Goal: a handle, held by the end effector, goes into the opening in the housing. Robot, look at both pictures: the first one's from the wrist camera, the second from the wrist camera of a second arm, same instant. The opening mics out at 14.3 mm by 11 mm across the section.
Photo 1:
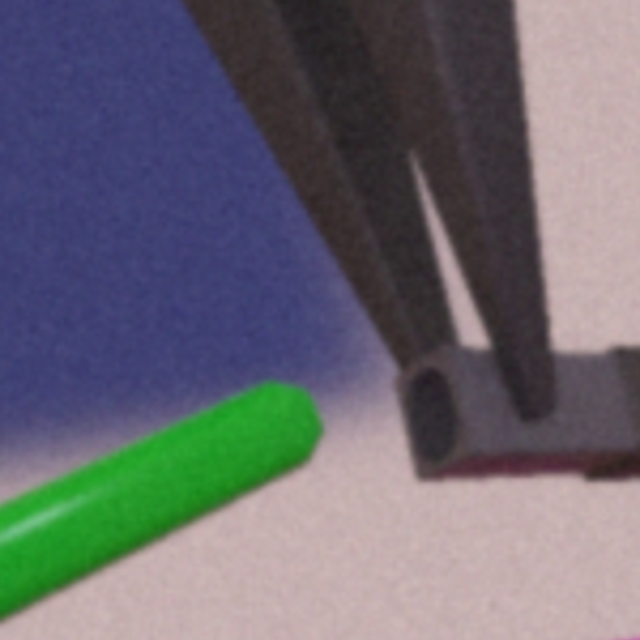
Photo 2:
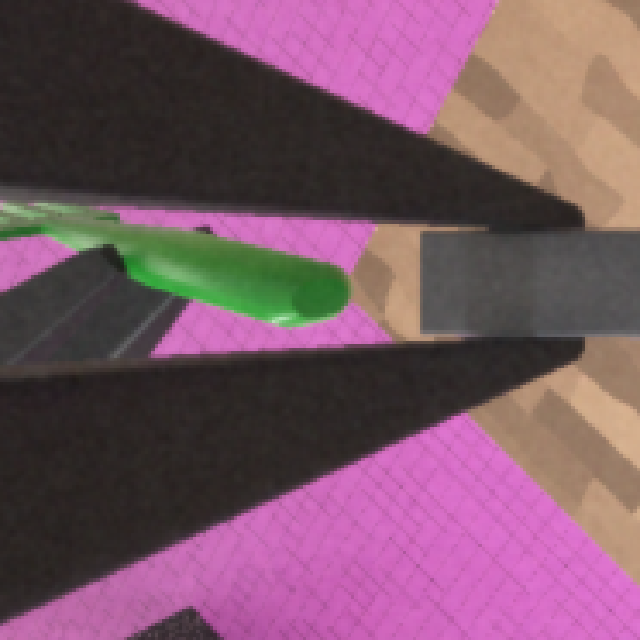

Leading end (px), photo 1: [308, 413]
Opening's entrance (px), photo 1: [431, 415]
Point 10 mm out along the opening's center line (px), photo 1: [378, 415]
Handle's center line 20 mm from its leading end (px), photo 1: [185, 473]
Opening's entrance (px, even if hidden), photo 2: [465, 283]
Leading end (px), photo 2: [321, 298]
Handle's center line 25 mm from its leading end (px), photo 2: [238, 275]
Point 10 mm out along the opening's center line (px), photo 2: [401, 283]
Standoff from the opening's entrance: 23.5 mm
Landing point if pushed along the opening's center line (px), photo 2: [468, 298]
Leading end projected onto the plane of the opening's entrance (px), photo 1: [441, 413]
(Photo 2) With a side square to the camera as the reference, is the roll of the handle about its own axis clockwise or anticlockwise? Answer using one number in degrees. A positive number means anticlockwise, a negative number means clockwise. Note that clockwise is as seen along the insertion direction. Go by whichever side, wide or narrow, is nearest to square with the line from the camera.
-30
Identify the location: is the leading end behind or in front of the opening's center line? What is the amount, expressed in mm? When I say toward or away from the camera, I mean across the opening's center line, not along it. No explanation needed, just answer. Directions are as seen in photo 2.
Behind, 0.6 mm
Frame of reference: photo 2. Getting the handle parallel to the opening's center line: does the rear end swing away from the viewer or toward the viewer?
Toward
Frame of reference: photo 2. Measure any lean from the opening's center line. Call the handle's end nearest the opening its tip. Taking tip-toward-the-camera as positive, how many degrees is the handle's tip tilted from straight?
21 degrees
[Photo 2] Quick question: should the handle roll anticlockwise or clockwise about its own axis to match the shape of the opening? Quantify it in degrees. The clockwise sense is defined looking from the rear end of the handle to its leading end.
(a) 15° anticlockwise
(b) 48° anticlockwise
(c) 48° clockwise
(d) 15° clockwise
a
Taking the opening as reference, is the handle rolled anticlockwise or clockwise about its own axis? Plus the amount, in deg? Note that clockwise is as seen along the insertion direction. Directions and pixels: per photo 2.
Clockwise, 15°
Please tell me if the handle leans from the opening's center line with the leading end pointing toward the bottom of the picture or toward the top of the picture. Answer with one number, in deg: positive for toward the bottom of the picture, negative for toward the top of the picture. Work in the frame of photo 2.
8
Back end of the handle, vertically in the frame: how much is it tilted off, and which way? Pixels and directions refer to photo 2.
8°, up
